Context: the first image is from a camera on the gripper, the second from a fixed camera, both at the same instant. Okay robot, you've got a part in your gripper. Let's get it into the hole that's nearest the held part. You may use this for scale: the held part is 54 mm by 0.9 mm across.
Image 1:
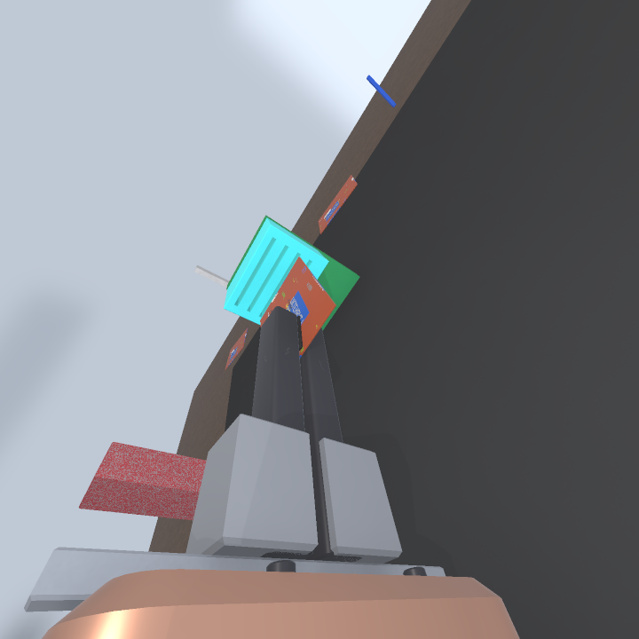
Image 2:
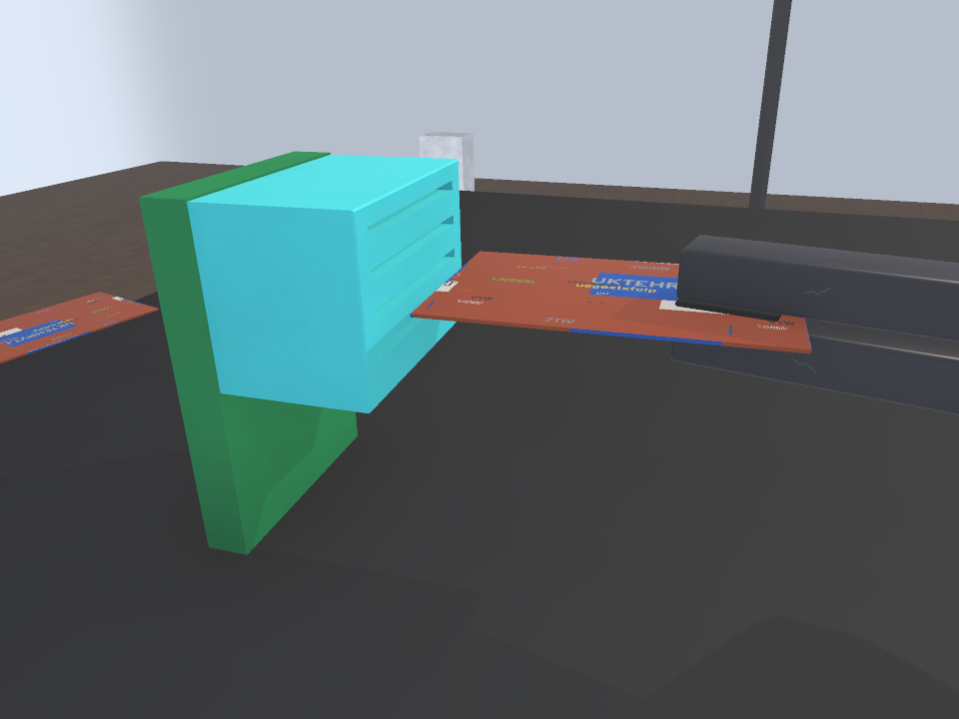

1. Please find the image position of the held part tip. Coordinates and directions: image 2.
(448, 280)
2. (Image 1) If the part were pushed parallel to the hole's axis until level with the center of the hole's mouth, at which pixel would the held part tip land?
(278, 285)
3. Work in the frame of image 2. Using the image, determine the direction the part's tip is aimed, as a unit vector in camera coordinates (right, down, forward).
[-0.96, -0.10, 0.28]
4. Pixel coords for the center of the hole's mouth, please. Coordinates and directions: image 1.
(279, 286)
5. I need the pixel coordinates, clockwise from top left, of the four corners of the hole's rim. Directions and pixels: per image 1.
(297, 252), (300, 254), (262, 317), (258, 316)
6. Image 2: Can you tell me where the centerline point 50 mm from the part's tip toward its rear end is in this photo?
(642, 295)
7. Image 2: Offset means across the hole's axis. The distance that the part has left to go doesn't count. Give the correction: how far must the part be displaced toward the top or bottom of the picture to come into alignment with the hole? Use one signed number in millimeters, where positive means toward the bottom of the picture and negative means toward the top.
+1 mm
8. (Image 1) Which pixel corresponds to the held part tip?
(279, 289)
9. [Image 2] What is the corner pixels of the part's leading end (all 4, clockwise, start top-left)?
(411, 311), (477, 252), (477, 255), (412, 315)
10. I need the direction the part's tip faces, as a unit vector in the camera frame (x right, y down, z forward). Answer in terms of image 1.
[-0.23, -0.43, 0.87]
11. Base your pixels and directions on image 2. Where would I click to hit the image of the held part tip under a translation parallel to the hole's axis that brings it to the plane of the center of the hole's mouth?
(419, 278)
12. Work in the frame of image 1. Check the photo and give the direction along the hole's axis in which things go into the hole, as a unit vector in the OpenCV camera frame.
[-0.23, -0.43, 0.87]
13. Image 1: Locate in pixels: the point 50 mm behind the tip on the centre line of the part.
(288, 320)
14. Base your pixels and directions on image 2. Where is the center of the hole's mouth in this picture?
(419, 280)
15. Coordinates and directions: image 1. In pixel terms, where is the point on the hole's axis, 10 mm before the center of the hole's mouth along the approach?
(280, 291)
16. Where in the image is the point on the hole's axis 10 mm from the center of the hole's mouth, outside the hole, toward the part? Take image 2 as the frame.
(455, 283)
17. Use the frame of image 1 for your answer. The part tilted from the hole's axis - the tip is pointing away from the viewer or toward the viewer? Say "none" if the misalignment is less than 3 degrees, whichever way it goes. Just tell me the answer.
none
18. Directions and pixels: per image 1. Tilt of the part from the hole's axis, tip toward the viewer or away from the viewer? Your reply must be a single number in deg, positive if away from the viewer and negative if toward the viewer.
0.3
